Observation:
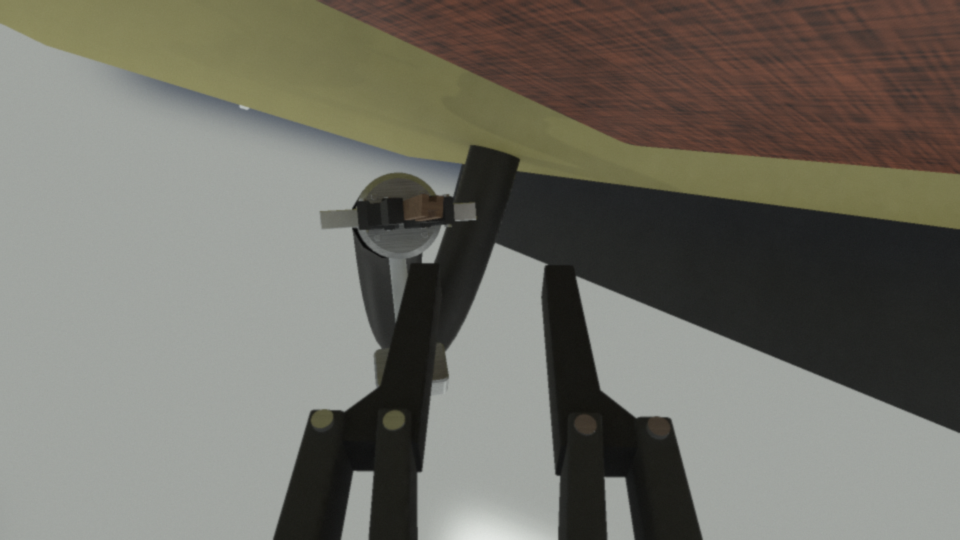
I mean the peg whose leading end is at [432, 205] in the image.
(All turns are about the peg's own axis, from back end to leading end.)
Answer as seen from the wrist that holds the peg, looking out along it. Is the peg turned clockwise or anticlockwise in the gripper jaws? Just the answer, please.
anticlockwise
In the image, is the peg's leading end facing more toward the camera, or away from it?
toward
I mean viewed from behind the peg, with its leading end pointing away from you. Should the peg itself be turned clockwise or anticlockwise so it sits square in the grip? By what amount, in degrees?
clockwise, 7 degrees
